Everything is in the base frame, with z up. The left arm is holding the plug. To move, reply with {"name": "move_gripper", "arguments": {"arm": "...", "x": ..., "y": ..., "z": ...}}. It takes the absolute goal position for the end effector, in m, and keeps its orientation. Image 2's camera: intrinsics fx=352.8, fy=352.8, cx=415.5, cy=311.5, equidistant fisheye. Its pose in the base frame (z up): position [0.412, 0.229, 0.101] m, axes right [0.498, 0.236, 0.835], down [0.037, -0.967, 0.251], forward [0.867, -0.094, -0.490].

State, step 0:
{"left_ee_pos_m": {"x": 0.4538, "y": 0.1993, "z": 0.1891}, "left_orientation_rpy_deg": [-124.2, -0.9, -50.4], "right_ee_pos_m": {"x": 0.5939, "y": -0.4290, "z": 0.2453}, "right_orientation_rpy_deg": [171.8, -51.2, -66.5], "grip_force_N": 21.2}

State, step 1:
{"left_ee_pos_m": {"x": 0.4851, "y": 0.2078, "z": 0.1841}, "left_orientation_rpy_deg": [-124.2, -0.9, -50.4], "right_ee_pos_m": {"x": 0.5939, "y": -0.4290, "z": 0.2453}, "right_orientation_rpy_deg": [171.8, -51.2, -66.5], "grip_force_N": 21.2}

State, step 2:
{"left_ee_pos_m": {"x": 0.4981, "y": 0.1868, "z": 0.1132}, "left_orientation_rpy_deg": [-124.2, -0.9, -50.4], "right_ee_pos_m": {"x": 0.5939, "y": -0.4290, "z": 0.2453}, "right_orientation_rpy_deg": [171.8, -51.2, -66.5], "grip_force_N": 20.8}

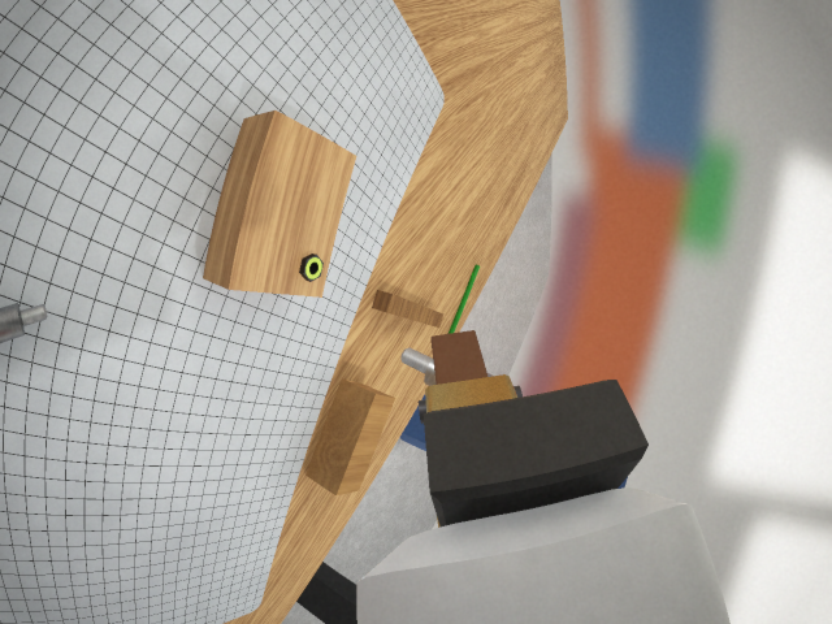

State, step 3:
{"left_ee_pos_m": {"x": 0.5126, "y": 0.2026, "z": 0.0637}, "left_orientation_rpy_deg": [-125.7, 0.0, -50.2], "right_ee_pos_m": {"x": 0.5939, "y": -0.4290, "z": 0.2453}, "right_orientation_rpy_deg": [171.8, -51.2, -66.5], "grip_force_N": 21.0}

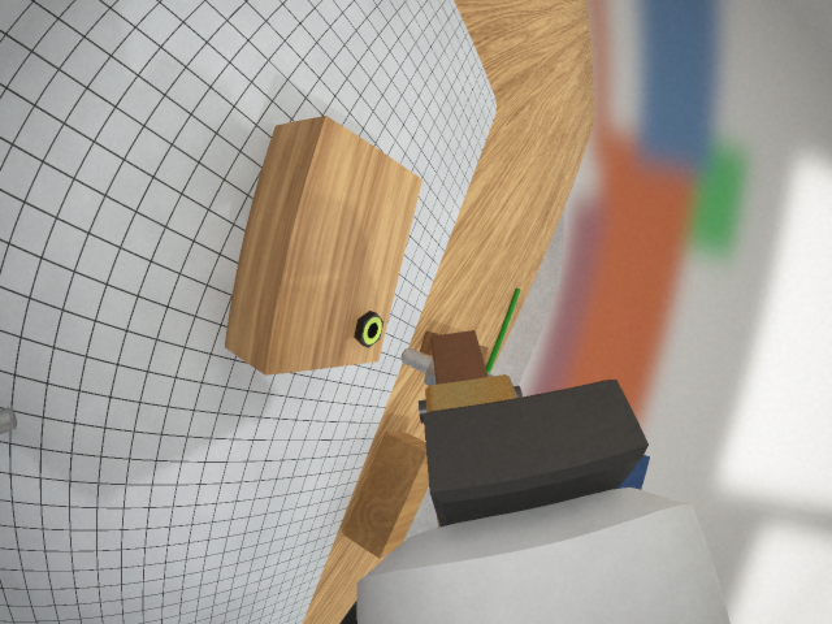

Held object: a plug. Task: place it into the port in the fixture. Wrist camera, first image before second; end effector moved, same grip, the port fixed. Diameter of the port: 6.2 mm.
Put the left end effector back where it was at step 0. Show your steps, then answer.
Now at {"x": 0.5126, "y": 0.2026, "z": 0.0637}
Move by {"x": -0.0588, "y": -0.0033, "z": 0.1254}
x: 0.5126 - 0.0588 = 0.4538
y: 0.2026 - 0.0033 = 0.1993
z: 0.0637 + 0.1254 = 0.1891
=> {"name": "move_gripper", "arguments": {"arm": "left", "x": 0.4538, "y": 0.1993, "z": 0.1891}}
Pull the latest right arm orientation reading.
[171.8, -51.2, -66.5]
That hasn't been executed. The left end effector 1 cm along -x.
{"name": "move_gripper", "arguments": {"arm": "left", "x": 0.5026, "y": 0.2026, "z": 0.0637}}
